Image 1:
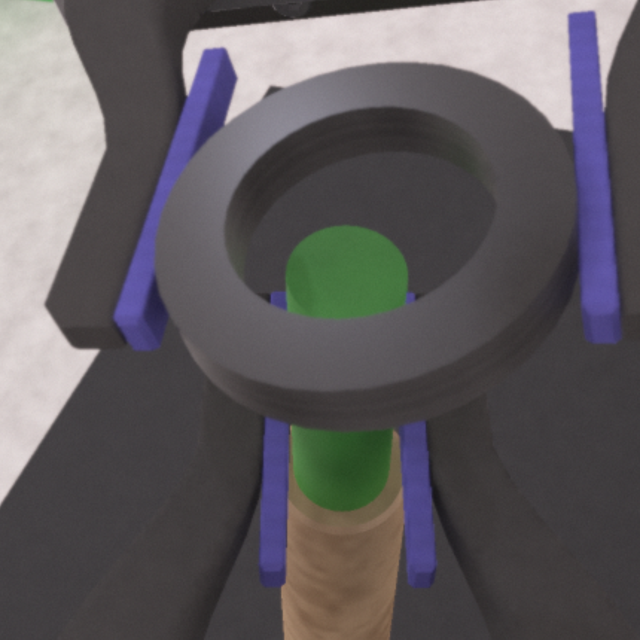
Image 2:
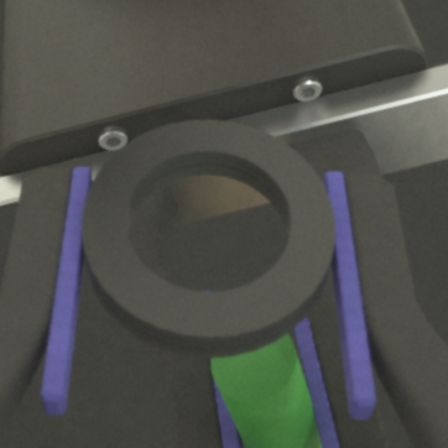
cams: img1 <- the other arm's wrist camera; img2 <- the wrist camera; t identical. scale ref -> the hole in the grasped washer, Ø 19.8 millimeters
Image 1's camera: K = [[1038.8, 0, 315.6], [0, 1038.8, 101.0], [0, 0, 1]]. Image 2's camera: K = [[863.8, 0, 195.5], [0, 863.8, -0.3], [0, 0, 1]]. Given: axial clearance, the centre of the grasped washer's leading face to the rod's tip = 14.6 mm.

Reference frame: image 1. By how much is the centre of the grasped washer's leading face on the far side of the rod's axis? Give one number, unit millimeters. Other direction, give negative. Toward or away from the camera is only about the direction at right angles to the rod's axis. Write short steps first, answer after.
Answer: Image 1: leading end at (372, 247), rod at (346, 273)
Image 2: leading end at (207, 240), rod at (252, 358)
Let g be the gap along the axis, d the offset away from image 1's camera, and s the offset to the right in image 1
s ≈ 2.0 mm
In image 1 it looks 1.9 mm out along the axis: 0.6 g + 0.8 d - 0.01 s = 1.9
In image 2 it looks 14.5 mm out along the axis: 0.46 g - 0.86 d + 0.21 s = 14.5
Solving: g = 14.6 mm, d = -8.6 mm
Answer: -8.6
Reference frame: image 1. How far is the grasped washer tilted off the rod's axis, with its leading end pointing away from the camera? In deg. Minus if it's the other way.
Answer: -1
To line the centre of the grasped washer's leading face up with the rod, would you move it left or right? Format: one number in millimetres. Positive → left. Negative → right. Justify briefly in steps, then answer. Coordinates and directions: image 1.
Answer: Leading end at (372, 247), rod at (346, 273)
Gap along the axis ≈ 14.6 mm
Pushed straight on, it lands at (366, 356)
Its miss has a component of 22.6 px right
Scale that way ≈ 11.52 px/mm
Offset = 22.6 / 11.52 = 2.0 mm
Answer: +2.0
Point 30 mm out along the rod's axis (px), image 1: (354, 12)
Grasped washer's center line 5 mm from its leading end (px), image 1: (357, 203)
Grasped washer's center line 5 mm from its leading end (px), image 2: (208, 216)
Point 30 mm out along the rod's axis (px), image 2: (200, 225)
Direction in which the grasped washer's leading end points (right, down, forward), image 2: [-0.02, 0.75, 0.66]
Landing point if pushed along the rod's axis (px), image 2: (231, 300)
